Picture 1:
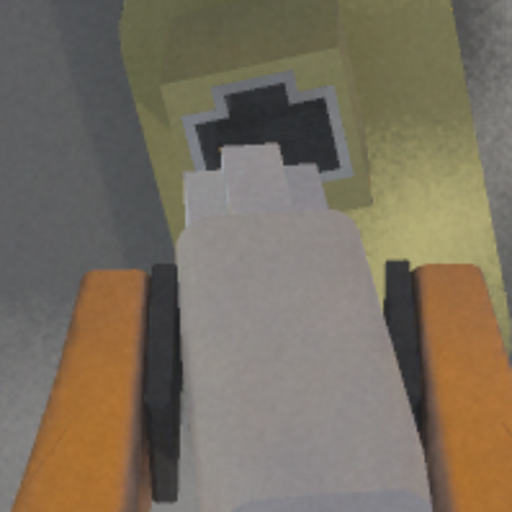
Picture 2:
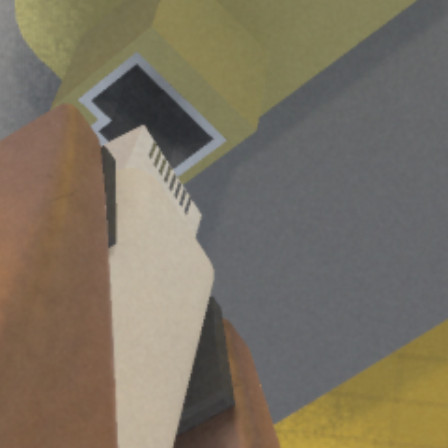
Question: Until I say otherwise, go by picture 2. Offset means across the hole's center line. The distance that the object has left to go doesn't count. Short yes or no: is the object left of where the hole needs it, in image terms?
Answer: No

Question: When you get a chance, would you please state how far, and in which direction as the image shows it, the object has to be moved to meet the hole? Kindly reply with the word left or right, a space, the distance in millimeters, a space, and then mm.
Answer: left 1.3 mm

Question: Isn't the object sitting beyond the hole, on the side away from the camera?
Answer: Yes

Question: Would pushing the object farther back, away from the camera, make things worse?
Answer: Yes

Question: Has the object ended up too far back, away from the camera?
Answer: Yes

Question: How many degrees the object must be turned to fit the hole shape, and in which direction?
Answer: 12° counterclockwise

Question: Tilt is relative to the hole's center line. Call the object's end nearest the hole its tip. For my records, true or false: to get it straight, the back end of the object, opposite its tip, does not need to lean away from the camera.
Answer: False

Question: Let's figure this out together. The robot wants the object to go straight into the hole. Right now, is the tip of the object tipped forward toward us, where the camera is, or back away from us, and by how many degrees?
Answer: Back away from us, 7 degrees.

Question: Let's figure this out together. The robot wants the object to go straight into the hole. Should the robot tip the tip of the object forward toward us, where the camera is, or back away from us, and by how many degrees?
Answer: Forward toward us, 7 degrees.

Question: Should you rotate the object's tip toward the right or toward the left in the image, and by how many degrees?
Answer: Toward the left, 2°

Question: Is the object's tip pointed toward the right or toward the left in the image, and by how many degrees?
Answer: Toward the right, 2°

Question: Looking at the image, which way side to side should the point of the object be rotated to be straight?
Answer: Left
